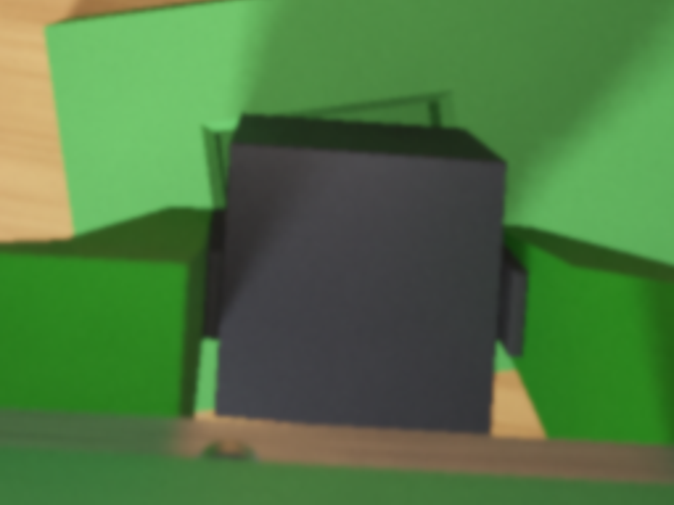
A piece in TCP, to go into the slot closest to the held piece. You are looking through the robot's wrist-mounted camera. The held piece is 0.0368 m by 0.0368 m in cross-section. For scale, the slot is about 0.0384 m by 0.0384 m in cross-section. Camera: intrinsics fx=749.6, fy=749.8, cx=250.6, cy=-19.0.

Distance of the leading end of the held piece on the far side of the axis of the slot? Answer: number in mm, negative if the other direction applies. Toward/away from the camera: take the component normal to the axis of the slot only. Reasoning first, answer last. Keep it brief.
Leading end at (345, 231), slot at (342, 230)
Gap along the axis ≈ 2.1 mm
Pushed straight in, it lands at (343, 226)
Its miss has a component of 3.7 px closer to the camera
Scale that way ≈ 5.86 px/mm
Offset = 3.7 / 5.86 = 0.6 mm
=> -0.6
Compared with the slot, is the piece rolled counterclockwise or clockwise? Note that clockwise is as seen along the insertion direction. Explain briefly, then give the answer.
Across its leading end, its midline runs from (234, 222) to (458, 239)
Matched to the slot, that would run from (235, 244) to (457, 218)
So it's rolled about 11° clockwise
=> clockwise
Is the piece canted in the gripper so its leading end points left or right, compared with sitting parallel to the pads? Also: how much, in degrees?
3 degrees right
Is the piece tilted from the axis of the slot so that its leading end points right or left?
right
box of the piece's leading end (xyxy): [228, 112, 464, 352]
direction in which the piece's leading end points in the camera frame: [0.05, 0.01, 1.00]
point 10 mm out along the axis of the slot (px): (350, 255)
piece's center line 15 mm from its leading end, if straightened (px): (358, 269)
